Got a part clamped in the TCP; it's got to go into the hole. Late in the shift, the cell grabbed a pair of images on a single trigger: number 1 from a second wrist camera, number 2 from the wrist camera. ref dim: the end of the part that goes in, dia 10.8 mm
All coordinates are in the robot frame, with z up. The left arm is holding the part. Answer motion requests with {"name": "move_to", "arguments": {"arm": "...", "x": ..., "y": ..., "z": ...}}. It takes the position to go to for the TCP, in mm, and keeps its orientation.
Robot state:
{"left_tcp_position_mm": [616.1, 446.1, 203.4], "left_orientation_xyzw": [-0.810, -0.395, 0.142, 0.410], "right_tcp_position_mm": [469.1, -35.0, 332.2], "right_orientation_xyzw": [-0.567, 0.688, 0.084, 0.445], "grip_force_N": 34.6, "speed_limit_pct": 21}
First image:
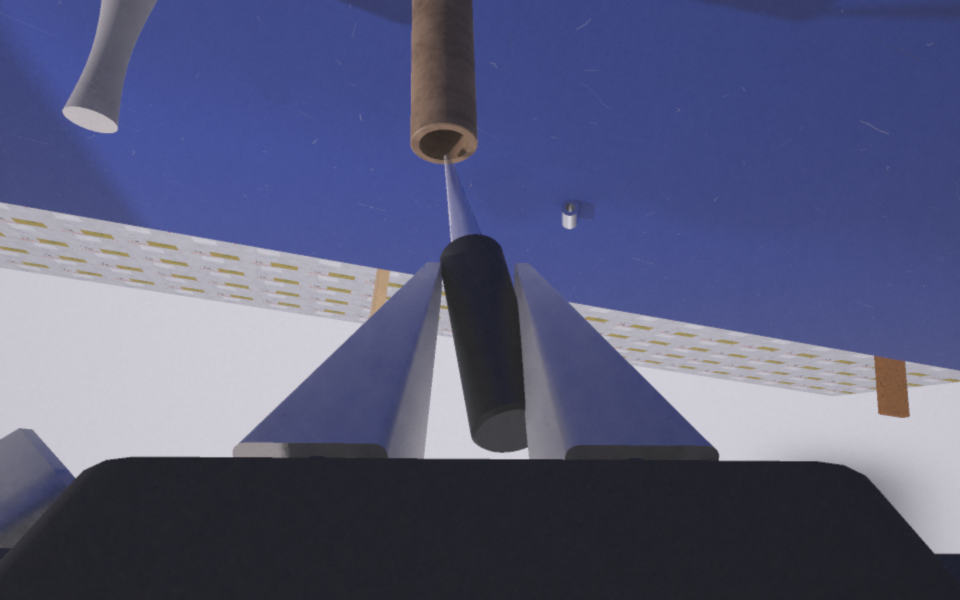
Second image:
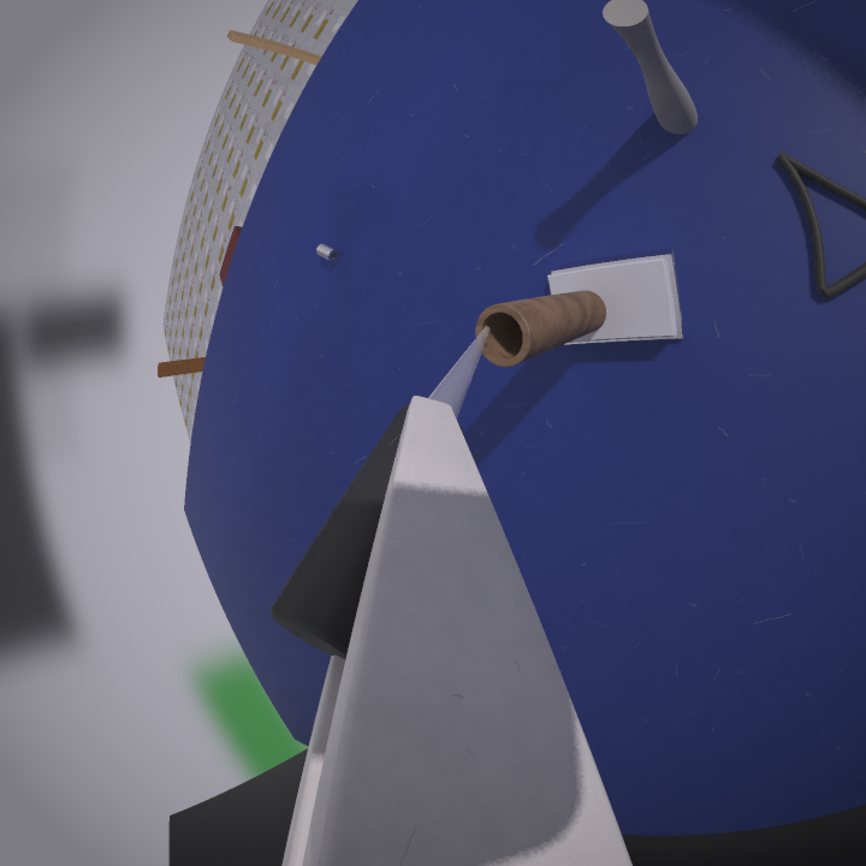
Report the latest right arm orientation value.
[-0.567, 0.688, 0.084, 0.445]

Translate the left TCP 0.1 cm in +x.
{"name": "move_to", "arguments": {"arm": "left", "x": 617.1, "y": 446.1, "z": 203.4}}
